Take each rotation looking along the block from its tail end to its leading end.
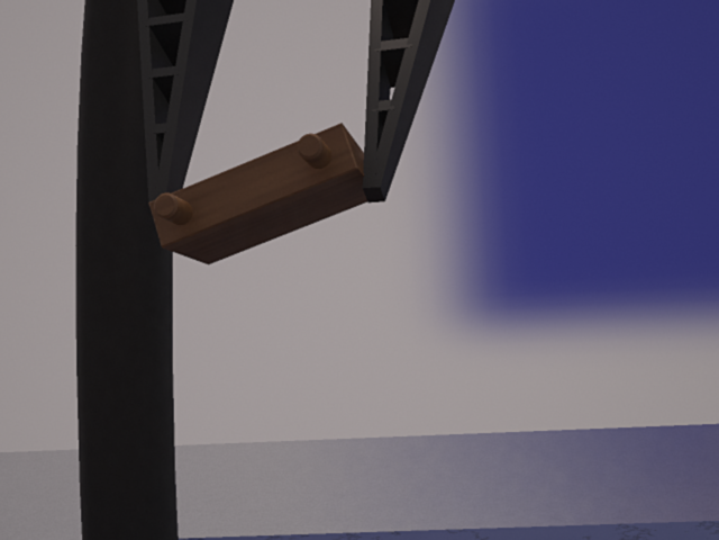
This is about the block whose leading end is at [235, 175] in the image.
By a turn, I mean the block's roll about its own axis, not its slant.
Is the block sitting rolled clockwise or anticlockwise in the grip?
clockwise
